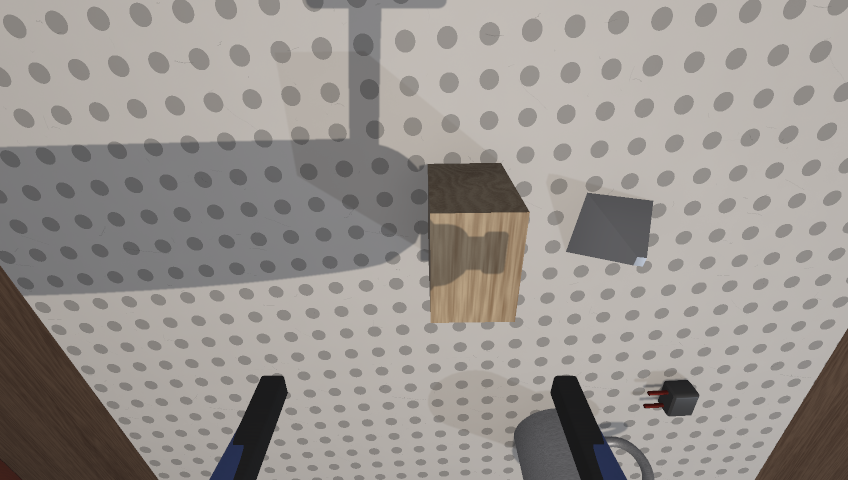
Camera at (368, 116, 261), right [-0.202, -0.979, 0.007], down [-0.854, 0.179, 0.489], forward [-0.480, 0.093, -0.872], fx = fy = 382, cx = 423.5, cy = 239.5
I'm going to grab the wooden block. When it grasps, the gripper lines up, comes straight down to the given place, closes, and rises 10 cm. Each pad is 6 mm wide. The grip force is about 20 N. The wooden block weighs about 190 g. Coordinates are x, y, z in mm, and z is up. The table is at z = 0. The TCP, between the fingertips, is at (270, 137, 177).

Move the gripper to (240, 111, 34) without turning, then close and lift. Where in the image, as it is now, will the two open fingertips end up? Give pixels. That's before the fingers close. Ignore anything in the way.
(403, 235) and (528, 235)

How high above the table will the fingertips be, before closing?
34 mm

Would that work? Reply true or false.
true
